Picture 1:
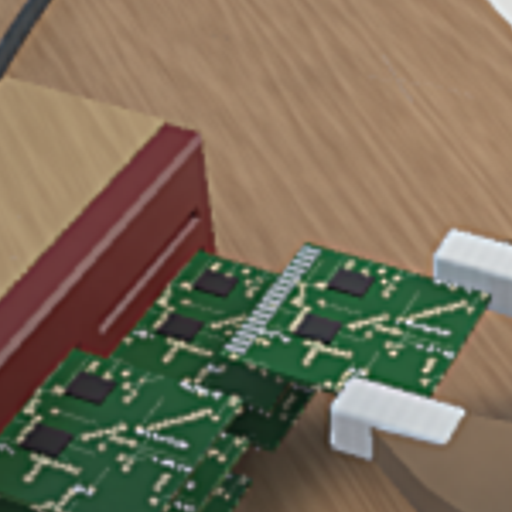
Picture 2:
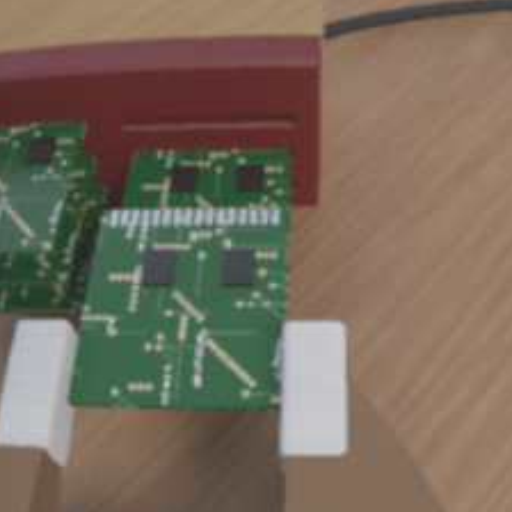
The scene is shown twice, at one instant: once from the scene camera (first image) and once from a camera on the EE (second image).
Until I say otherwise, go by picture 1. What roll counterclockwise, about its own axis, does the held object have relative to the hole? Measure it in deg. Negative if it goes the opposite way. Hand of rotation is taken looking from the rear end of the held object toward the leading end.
0
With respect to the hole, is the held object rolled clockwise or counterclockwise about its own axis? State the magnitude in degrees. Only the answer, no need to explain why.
0°
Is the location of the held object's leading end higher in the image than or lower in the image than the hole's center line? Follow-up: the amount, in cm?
Higher, 0.01 cm
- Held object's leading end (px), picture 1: [263, 299]
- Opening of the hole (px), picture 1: [151, 267]
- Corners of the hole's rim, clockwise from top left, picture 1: [196, 209], [197, 218], [103, 328], [101, 319]
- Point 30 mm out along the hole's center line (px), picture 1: [292, 308]
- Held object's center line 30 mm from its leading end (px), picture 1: [409, 341]
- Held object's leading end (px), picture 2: [194, 210]
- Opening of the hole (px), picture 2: [205, 121]
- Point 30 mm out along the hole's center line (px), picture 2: [189, 236]
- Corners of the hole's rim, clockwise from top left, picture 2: [122, 120], [290, 116], [290, 124], [124, 128]
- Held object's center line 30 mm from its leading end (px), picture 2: [177, 354]
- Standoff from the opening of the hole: 2.38 cm
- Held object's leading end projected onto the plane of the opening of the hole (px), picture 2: [206, 121]
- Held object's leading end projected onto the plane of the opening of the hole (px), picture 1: [151, 266]
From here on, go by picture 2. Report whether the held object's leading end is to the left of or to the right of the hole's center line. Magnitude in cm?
Right, 0.02 cm
